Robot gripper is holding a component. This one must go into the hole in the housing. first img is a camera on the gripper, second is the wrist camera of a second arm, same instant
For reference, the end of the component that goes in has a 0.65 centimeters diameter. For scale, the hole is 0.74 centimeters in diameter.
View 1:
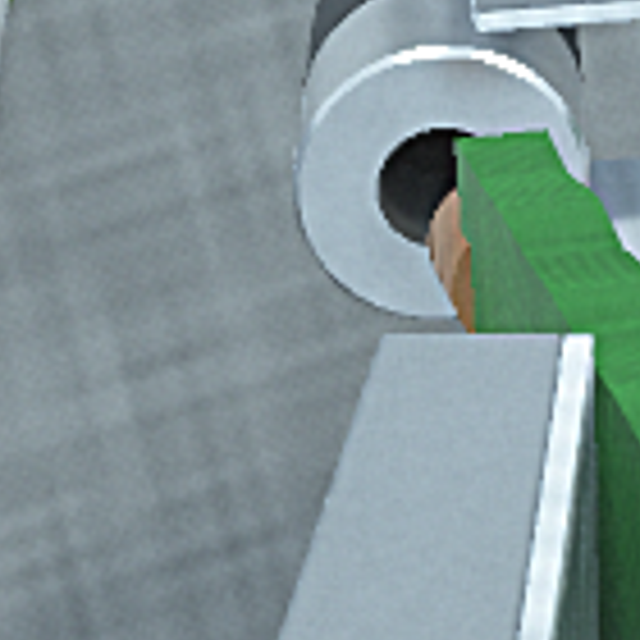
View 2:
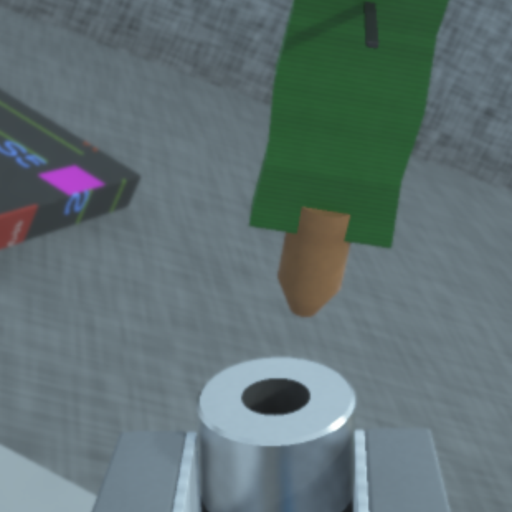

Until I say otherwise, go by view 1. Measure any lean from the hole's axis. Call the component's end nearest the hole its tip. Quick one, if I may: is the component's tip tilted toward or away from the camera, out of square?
Away
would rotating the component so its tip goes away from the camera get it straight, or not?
no
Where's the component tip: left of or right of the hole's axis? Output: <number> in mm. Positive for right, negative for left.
2.1
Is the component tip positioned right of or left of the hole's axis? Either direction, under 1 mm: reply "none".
right
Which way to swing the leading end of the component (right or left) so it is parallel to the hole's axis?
right
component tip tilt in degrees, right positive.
-8
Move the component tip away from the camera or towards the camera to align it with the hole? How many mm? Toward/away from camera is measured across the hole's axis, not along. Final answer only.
3.2 mm away
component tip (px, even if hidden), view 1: (480, 222)
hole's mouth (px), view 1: (442, 188)
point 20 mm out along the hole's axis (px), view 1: (439, 352)
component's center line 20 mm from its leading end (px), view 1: (539, 322)
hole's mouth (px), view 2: (275, 396)
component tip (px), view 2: (303, 308)
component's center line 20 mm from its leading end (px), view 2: (339, 135)
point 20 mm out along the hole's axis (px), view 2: (272, 223)
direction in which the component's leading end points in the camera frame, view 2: [-0.19, 0.87, 0.45]
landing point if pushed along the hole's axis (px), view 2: (304, 407)
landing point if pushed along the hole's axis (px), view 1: (480, 135)
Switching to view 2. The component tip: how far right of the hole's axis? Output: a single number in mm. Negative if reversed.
3.0
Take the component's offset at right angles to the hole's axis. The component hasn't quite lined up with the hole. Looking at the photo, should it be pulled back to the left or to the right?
It should be pulled back to the left.
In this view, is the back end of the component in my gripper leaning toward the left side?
No
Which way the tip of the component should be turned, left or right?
It should be turned to the right.
